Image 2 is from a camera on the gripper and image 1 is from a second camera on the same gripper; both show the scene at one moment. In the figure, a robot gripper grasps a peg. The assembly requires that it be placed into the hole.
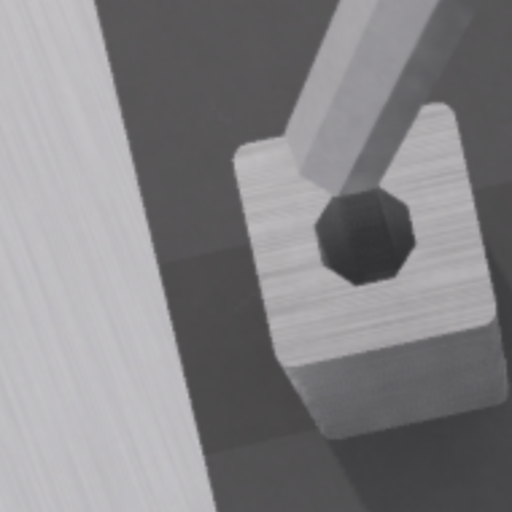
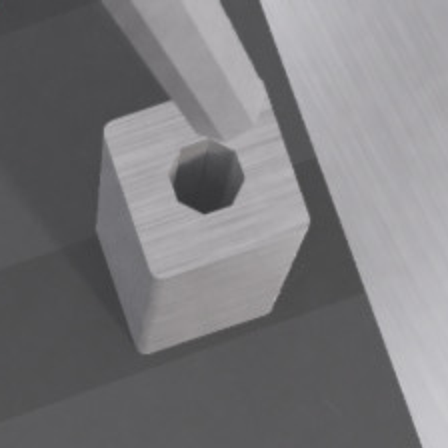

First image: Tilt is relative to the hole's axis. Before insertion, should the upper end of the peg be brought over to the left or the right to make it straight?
left

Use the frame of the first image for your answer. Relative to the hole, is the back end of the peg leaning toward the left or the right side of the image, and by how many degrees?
Toward the right side, 17 degrees

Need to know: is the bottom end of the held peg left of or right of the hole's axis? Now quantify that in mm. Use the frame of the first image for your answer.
0 mm

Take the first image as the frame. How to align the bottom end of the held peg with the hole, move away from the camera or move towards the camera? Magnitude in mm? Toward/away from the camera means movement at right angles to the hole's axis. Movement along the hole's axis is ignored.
0 mm
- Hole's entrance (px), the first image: [365, 235]
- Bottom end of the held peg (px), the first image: [339, 144]
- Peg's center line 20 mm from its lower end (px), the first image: [396, 27]
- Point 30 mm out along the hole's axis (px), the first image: [323, 113]
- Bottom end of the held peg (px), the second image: [225, 101]
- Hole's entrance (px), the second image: [206, 176]
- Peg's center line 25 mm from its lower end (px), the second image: [171, 14]
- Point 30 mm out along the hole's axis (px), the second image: [236, 58]
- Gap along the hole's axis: 22 mm
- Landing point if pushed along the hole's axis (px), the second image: [204, 181]
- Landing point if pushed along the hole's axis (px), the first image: [368, 228]

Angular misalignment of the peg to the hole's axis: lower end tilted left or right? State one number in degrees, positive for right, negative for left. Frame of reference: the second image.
+14
